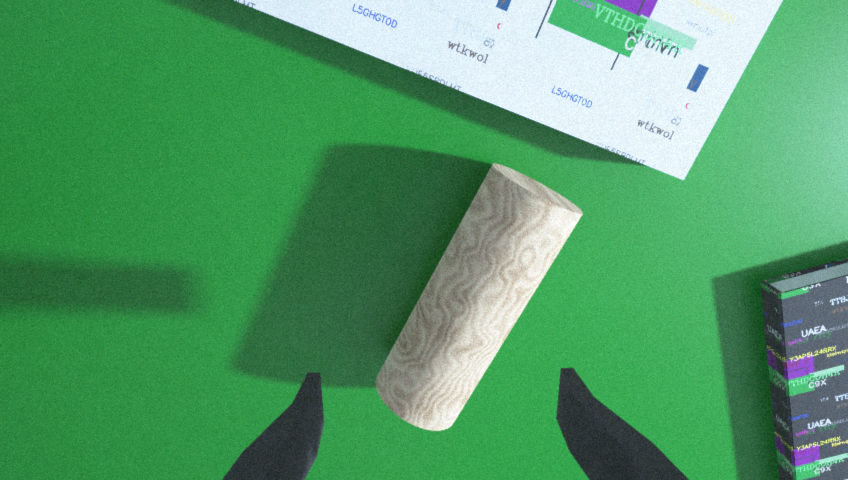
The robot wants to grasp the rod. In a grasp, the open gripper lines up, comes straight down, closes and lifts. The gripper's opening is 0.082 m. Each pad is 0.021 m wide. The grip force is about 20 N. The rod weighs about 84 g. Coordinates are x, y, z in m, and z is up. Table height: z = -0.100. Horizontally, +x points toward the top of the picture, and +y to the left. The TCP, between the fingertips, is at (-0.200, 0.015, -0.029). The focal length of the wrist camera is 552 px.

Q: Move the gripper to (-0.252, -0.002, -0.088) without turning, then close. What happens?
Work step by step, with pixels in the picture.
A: Open fingertips: (383, 413) and (553, 410)
Their height above the table: 0.012 m
Way in: clear.
The fingers overlap it by 0.025 m from their tips.
They only catch its edge, so the first finger pushes it aside.
Answer: A finger catches its edge, and pushes it aside.

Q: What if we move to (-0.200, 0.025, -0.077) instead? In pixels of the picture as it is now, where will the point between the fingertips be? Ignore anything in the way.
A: (412, 328)

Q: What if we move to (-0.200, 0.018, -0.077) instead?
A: (428, 328)
